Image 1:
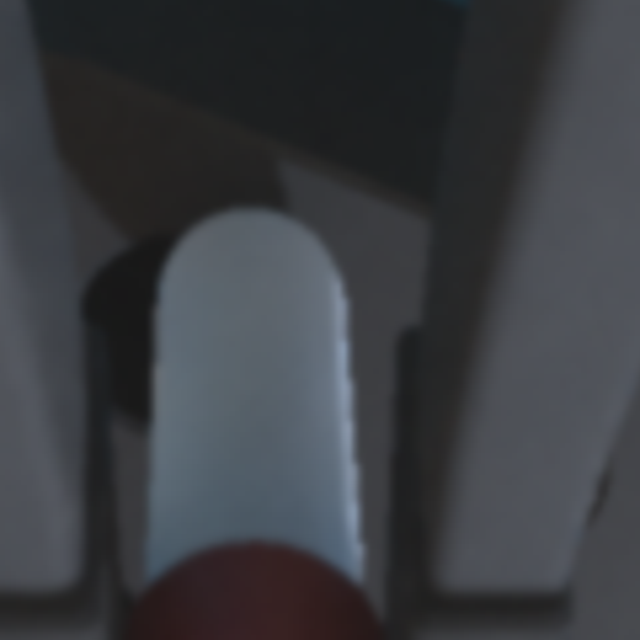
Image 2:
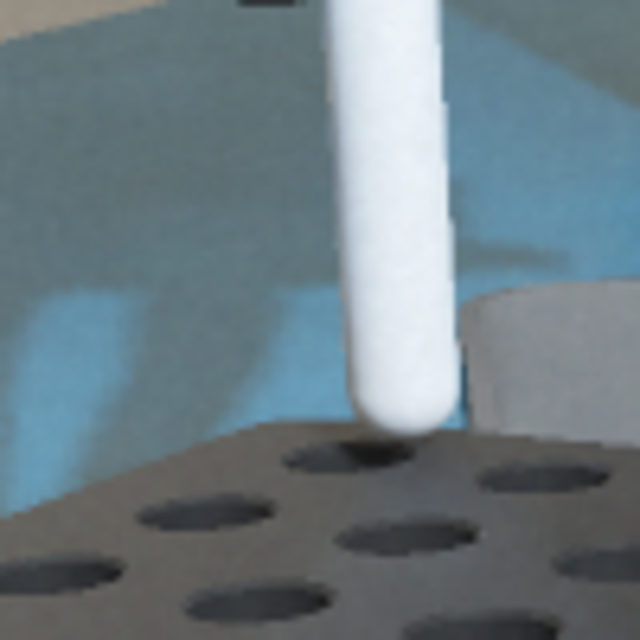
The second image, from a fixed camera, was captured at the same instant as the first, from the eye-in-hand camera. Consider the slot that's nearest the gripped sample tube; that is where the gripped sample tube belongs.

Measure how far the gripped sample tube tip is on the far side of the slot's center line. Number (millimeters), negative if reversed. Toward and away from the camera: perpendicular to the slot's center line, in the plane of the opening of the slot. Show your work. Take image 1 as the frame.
Image 1: tip at (250, 270), slot at (173, 339)
Image 2: tip at (405, 438), slot at (347, 456)
Let g be the gap along the axis, d the offset away from image 1's camera, and s the offset to the right in image 1
s ≈ 4.3 mm
In image 1 it looks -4.0 mm out along the axis: 0.39 g + 0.92 d - 0.03 s = -4.0
In image 2 it looks 1.2 mm out along the axis: 0.97 g - 0.22 d - 0.06 s = 1.2
Solving: g = 0.5 mm, d = -4.4 mm
=> -4.4
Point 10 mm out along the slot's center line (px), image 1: (171, 413)
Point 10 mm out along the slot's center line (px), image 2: (340, 347)
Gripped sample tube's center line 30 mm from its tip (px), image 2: (385, 106)
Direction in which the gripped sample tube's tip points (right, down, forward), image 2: [0.08, 0.94, 0.33]
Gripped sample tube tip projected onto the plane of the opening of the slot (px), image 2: (405, 444)
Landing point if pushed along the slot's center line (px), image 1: (250, 266)
